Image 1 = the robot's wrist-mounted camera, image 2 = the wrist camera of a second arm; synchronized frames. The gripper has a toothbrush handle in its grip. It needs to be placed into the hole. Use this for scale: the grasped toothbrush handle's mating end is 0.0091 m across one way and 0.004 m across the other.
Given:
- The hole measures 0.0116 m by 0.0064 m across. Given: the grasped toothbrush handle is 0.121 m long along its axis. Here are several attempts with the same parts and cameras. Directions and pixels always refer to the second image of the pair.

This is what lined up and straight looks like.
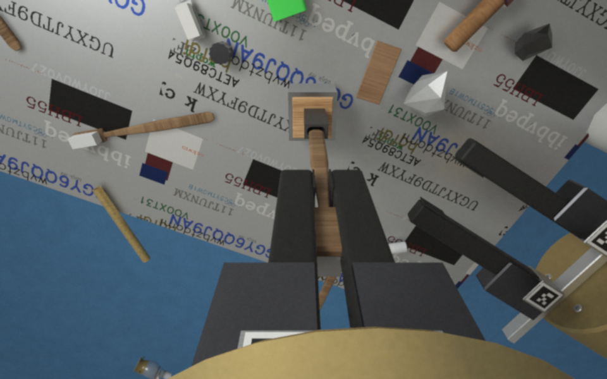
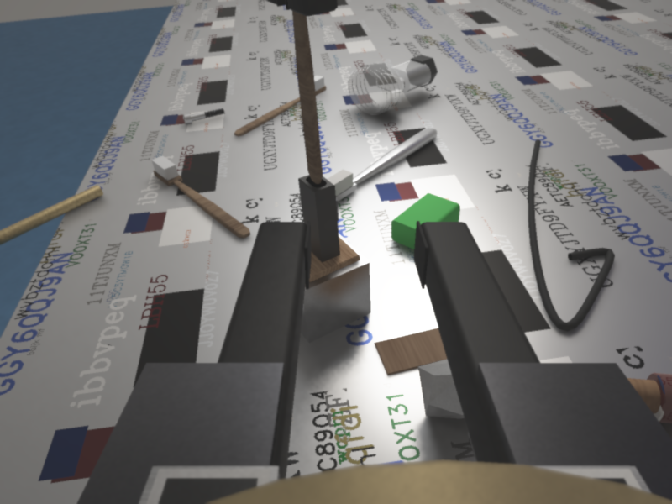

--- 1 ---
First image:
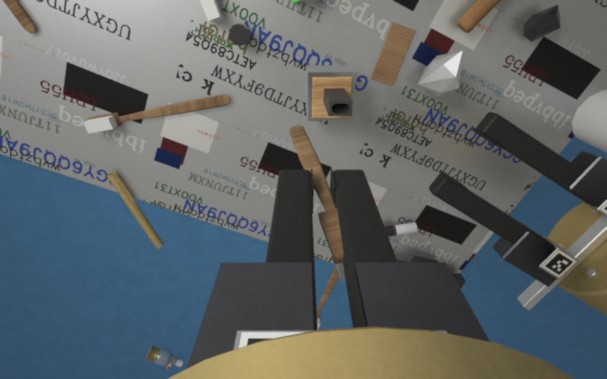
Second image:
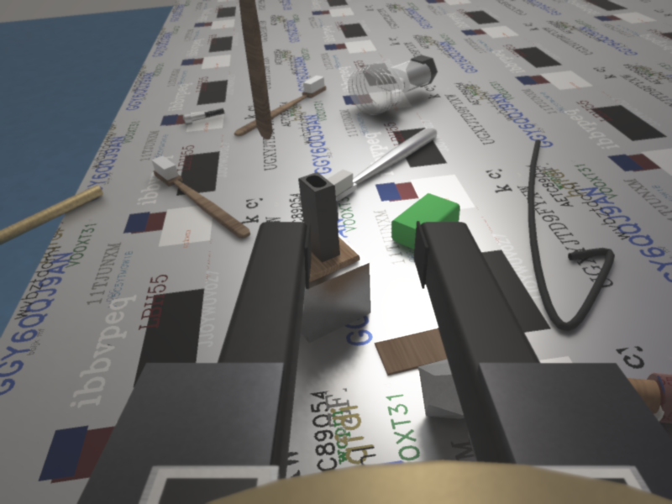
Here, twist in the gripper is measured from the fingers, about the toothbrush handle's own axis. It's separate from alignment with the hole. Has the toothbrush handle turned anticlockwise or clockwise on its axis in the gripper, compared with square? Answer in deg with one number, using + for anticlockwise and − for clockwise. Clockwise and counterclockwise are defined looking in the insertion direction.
11.3
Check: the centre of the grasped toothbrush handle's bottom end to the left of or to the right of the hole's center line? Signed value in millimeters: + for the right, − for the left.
-19.3
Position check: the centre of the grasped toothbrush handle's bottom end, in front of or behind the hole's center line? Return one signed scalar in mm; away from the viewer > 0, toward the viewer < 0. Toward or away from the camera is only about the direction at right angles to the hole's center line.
23.1
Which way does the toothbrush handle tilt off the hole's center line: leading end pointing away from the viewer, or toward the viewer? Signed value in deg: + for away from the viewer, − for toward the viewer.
7.5
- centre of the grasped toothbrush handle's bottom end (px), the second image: (265, 137)
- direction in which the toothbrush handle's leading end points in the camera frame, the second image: [0.02, 0.71, 0.71]

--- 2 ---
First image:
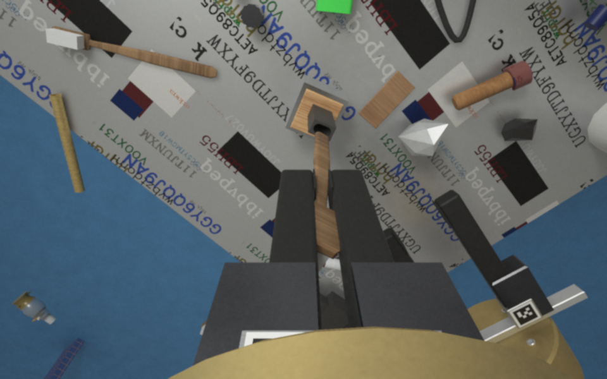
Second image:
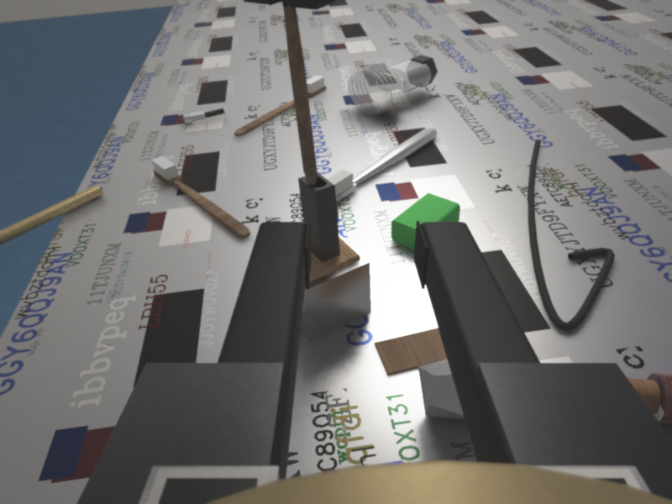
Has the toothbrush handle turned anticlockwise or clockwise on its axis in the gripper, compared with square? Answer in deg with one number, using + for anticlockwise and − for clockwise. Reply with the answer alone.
-29.3
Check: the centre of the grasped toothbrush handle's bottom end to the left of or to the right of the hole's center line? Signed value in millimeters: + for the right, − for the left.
-2.0
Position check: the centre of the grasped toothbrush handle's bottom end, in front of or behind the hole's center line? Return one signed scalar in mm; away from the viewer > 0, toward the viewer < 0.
-1.9
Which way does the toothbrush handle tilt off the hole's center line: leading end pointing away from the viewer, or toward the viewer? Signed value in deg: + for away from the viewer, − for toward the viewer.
-3.1
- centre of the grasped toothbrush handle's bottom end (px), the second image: (311, 182)
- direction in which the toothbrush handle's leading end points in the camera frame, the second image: [0.09, 0.82, 0.57]

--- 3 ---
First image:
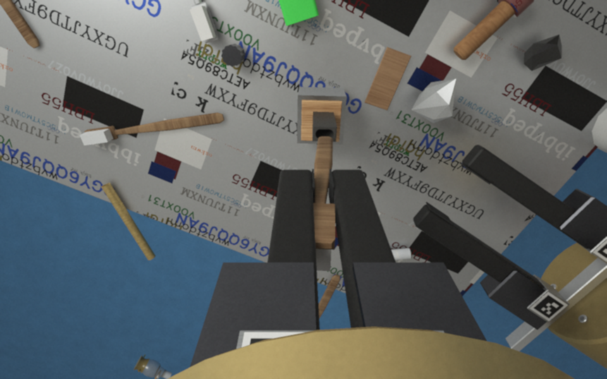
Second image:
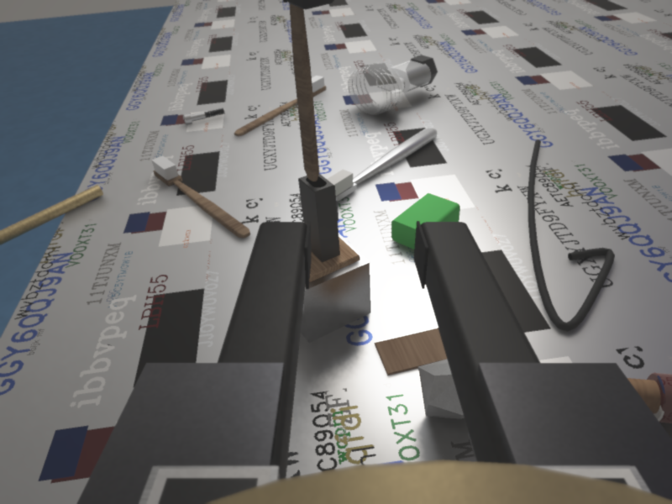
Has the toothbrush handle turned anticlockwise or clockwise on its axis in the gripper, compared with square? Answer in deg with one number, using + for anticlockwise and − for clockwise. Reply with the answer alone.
-0.1
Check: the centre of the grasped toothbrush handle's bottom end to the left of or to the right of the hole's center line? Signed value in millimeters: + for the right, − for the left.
-1.4
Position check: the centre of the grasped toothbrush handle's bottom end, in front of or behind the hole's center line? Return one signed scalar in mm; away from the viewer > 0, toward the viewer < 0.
-1.5
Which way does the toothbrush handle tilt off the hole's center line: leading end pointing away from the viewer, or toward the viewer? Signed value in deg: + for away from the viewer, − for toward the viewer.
-3.8
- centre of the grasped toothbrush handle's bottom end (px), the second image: (312, 178)
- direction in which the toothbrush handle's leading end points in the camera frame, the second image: [0.06, 0.83, 0.56]

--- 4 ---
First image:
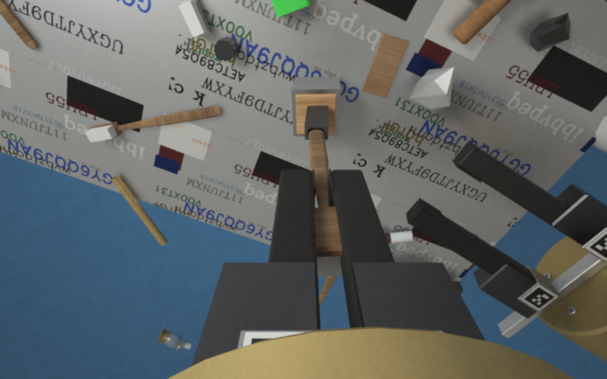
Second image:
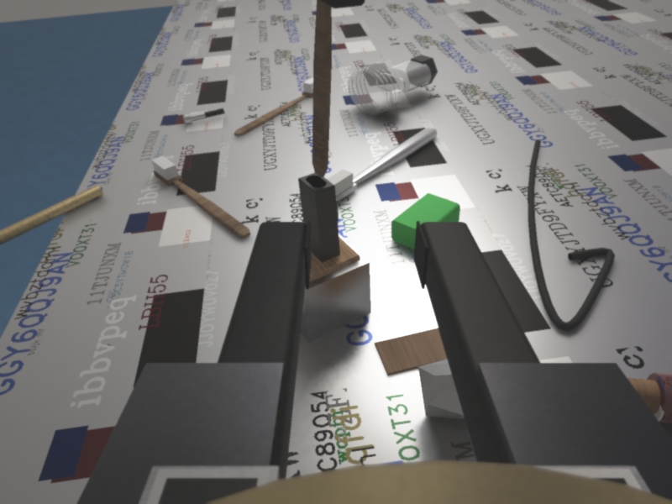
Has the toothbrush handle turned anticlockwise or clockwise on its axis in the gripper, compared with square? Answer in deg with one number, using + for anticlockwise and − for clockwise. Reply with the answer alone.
4.0
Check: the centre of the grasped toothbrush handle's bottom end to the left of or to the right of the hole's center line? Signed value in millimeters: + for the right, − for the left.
1.8
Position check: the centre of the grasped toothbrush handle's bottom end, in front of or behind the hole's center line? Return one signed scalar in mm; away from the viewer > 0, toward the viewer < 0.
1.0
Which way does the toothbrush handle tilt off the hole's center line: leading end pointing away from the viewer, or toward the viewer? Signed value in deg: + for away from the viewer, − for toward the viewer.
0.8
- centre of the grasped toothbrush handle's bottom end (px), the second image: (319, 174)
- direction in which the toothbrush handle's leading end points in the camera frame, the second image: [-0.04, 0.79, 0.62]
